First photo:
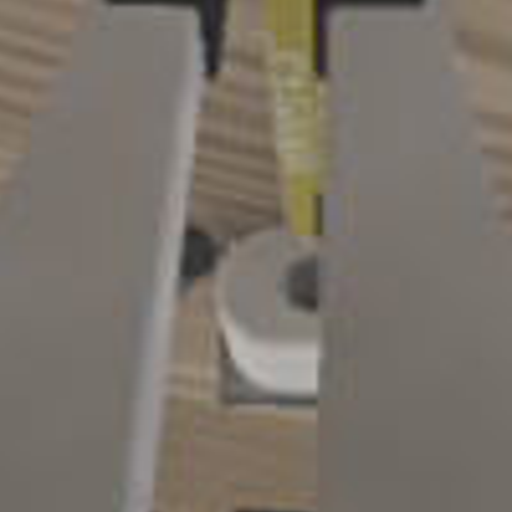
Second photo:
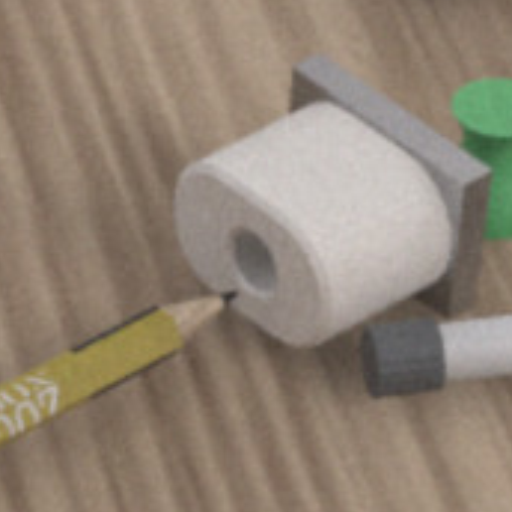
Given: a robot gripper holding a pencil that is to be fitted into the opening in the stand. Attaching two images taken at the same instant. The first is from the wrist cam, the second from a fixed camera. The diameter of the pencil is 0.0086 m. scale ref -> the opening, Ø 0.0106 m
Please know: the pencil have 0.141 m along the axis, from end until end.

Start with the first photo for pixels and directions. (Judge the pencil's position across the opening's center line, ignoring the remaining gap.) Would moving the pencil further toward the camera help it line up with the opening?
Yes
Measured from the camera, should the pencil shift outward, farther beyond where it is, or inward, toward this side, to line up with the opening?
Inward
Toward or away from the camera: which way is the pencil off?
Away from the camera
